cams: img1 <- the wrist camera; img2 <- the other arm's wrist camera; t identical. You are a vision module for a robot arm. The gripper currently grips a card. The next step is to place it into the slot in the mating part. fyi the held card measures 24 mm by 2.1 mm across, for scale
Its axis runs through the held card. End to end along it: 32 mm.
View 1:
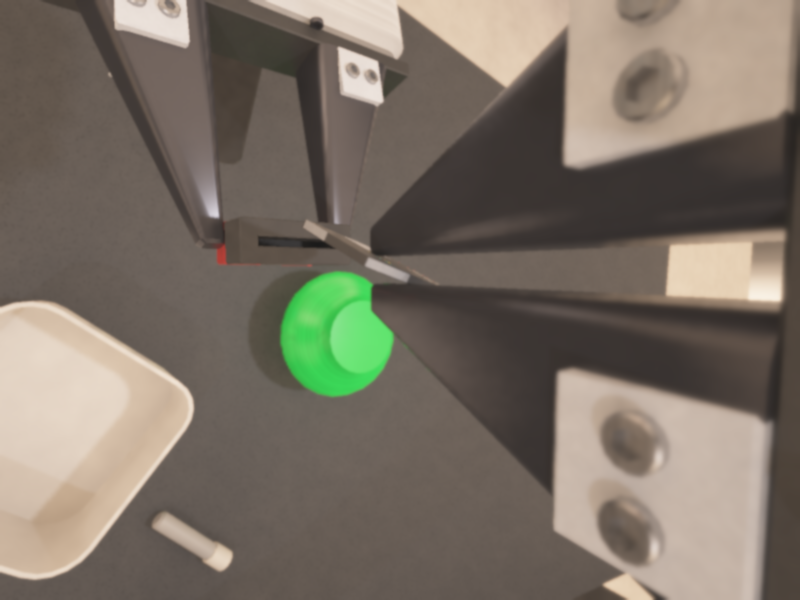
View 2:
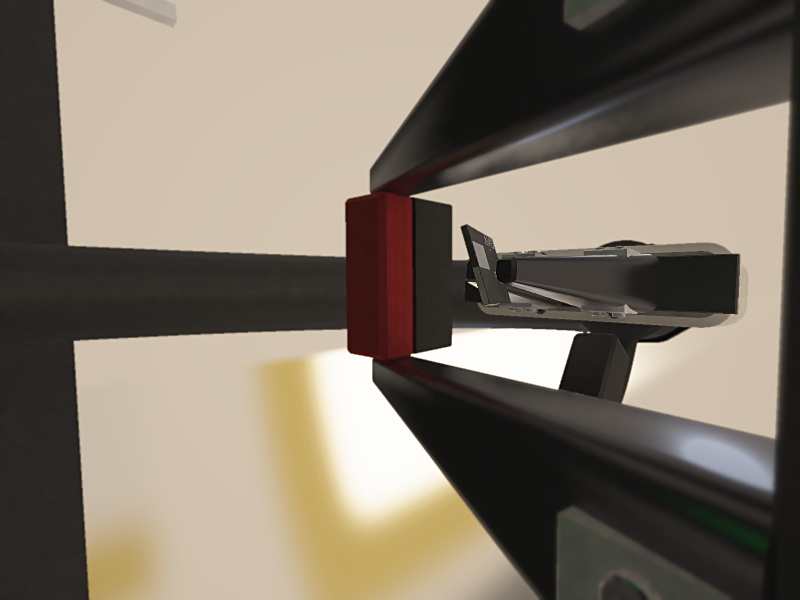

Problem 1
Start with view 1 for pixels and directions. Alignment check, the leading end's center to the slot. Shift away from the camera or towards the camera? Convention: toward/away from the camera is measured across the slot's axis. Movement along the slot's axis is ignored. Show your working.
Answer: View 1: leading end at [342, 239], slot at [300, 242]
View 2: leading end at [474, 264], slot at [433, 276]
Let g be the gap along the axis, d the offset away from view 1's camera, and s the offset downward in view 1
s ≈ 0.5 mm
In view 1 it looks 11.0 mm out along the axis: 0.43 g + 0.9 d = 11.0
In view 2 it looks 11.8 mm out along the axis: 0.63 g + 0.11 d - 0.77 s = 11.8
Solving: g = 18.8 mm, d = 3.3 mm
=> Towards
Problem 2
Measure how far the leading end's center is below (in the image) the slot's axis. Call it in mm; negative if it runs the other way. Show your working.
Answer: Leading end at [342, 239], slot at [300, 242]
Gap along the axis ≈ 18.8 mm
Pushed straight in, it lands at [310, 243]
Its miss has a component of 1.7 px down in the image
Scale that way ≈ 3.41 px/mm
Offset = 1.7 / 3.41 = 0.5 mm
=> 0.5
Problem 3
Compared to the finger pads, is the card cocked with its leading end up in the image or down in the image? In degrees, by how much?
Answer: Up, 18 degrees
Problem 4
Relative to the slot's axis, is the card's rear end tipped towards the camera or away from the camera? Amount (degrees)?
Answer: Towards, 6 degrees
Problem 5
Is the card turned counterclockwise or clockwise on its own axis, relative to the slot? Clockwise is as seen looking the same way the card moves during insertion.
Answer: Clockwise
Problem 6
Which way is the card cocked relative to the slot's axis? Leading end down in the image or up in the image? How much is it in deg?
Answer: Up, 17 degrees
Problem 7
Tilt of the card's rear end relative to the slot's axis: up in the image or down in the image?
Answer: Down
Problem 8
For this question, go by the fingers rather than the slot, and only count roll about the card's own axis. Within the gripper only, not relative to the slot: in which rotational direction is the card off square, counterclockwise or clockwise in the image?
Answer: Clockwise
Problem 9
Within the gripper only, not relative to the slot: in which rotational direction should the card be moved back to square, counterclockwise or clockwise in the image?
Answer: Counterclockwise
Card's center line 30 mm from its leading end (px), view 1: [405, 276]
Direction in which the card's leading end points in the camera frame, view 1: [-0.54, -0.37, 0.76]
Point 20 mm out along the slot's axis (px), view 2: [476, 276]
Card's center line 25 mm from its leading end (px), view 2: [494, 270]
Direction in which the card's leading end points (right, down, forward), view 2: [-0.43, 0.00, -0.90]
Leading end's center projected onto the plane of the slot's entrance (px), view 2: [432, 263]
